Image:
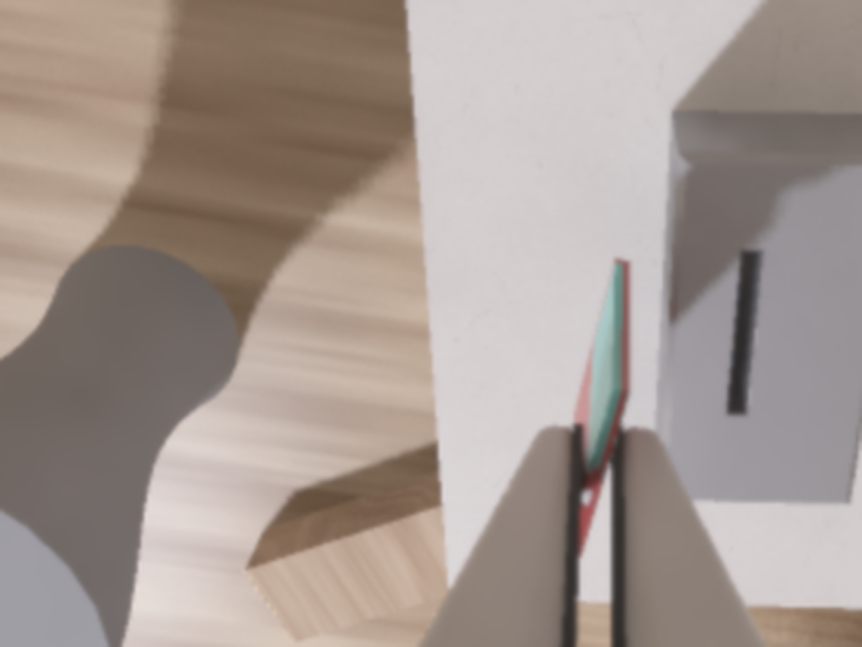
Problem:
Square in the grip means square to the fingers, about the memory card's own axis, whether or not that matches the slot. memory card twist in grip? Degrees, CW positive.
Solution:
+12°
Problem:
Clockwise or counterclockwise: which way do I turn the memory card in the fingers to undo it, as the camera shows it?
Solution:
counterclockwise
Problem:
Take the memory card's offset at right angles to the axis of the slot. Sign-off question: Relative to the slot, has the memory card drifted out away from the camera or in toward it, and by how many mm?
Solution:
In toward the camera, 3 mm
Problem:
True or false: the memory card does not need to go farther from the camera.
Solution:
False
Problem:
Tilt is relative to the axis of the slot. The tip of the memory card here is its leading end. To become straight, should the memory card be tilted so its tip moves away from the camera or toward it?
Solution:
It should be tilted so its tip moves away from the camera.
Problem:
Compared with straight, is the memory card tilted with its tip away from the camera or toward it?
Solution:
It's tilted with its tip toward the camera.
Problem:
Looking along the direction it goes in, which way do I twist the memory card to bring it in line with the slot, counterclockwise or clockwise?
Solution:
Twist it 12° counterclockwise.
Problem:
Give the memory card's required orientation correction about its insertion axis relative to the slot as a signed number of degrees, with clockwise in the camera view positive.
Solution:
-12°
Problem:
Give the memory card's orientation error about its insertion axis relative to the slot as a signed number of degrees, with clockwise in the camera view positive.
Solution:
12°
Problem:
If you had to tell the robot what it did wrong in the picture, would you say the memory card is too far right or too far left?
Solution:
I'd say it's too far left.
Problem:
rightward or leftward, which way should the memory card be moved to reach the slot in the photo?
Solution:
rightward
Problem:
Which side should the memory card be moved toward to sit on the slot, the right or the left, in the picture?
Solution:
right
